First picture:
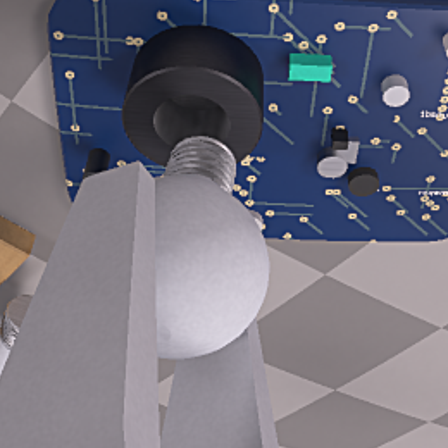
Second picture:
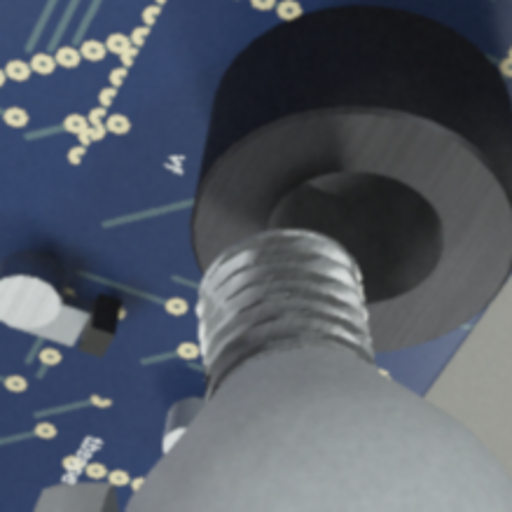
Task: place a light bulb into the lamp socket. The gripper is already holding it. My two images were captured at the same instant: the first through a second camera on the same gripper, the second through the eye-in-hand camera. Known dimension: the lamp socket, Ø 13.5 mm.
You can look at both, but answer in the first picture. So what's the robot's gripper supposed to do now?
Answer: Tilt the light bulb's rear end 5.5 deg right and 9.3 deg away from the camera, pivoting on its leading end. Shift the light bulb 2.9 mm left and 4.6 mm toward the camera. Then push it straight in.
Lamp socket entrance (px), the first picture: (191,124)
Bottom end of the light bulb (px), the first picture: (203,163)
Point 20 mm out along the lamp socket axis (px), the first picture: (180,207)
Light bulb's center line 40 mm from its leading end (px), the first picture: (158,327)
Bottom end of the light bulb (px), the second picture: (278,285)
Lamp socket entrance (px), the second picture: (355,239)
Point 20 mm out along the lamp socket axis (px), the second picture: (340,453)
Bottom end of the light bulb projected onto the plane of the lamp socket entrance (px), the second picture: (284,240)
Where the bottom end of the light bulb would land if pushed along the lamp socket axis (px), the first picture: (205,145)
